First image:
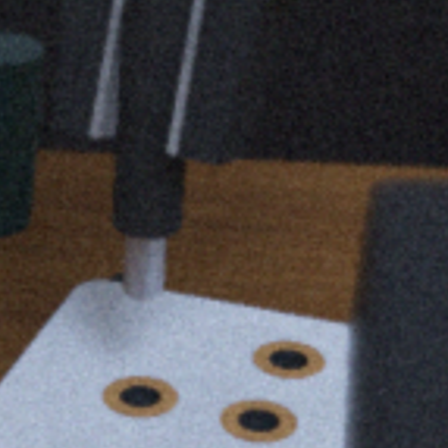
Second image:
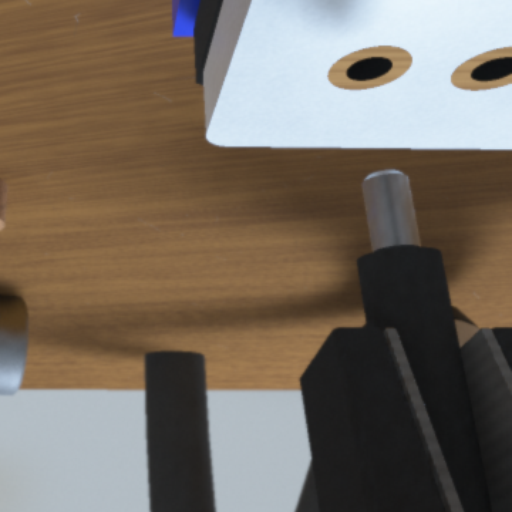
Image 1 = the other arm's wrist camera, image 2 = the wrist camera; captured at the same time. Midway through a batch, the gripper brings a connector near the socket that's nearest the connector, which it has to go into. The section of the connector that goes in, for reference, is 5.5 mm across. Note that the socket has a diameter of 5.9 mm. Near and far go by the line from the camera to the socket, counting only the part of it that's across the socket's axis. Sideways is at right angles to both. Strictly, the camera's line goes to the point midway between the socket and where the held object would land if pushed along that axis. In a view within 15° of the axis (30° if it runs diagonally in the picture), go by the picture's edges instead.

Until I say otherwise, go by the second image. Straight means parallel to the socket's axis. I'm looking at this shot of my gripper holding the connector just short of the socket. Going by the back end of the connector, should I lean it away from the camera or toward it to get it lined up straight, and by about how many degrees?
Toward the camera, 3°
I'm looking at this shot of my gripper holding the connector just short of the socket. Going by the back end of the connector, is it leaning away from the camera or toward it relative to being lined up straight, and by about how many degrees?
Away from the camera, 3°
